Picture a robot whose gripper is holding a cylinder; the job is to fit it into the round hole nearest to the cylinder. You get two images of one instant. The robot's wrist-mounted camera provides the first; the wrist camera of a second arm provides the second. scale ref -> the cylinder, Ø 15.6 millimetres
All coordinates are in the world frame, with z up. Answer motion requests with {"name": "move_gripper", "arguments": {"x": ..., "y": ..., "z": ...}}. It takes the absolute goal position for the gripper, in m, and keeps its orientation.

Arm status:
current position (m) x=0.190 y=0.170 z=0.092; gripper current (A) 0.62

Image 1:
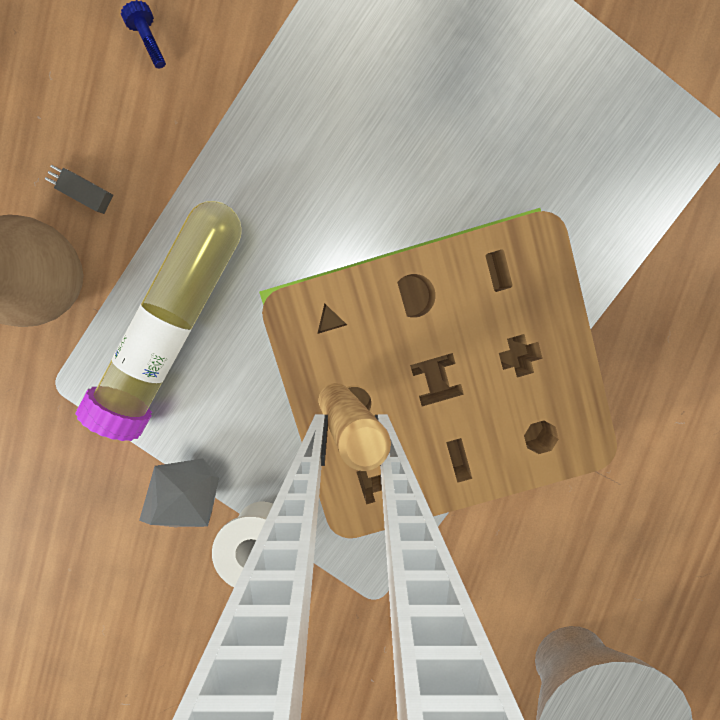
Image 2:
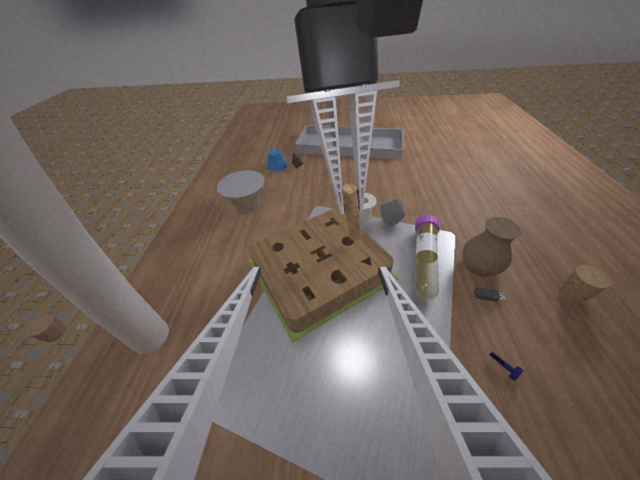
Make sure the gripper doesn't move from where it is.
{"name": "move_gripper", "arguments": {"x": 0.190, "y": 0.170, "z": 0.092}}
